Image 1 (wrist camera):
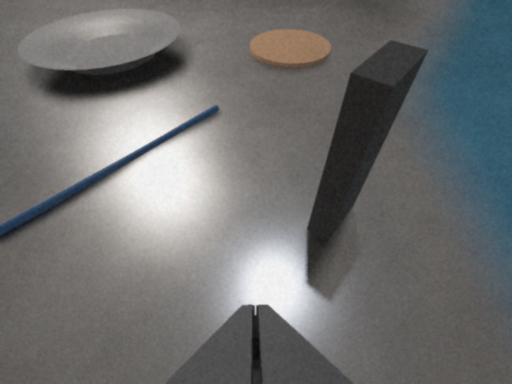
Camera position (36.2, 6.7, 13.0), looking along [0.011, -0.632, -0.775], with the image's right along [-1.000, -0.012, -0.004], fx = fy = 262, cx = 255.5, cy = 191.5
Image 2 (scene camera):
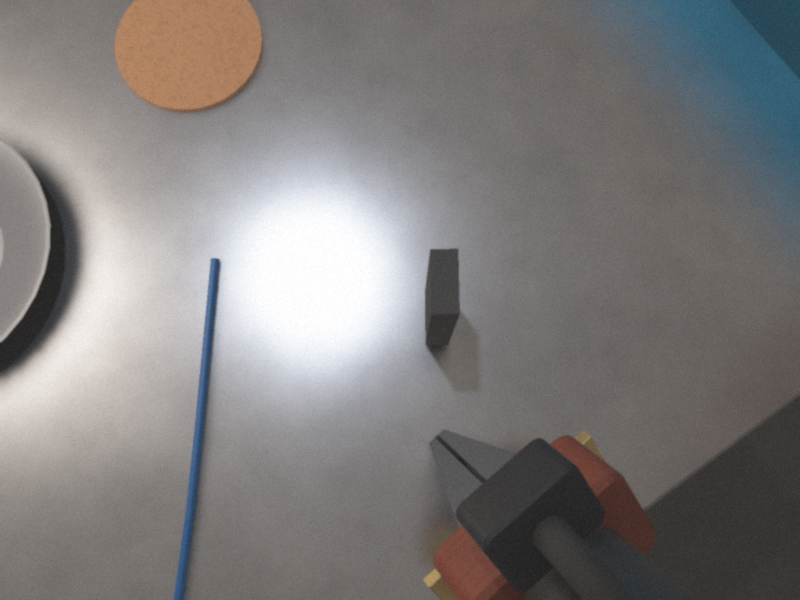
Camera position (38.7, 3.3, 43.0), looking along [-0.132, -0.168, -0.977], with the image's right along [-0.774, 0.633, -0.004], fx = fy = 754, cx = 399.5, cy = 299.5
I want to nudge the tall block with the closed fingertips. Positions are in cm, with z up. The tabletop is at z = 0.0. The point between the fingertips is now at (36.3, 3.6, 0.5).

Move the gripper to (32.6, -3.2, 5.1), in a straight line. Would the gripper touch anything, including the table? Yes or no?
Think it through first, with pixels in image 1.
Path of the gripper's tip: (255, 313) to (336, 134)
Height above the table: 0.5 cm to 5.1 cm
After 5.8 cm, a finger hits the tall block at (321, 185).
Answer: Yes
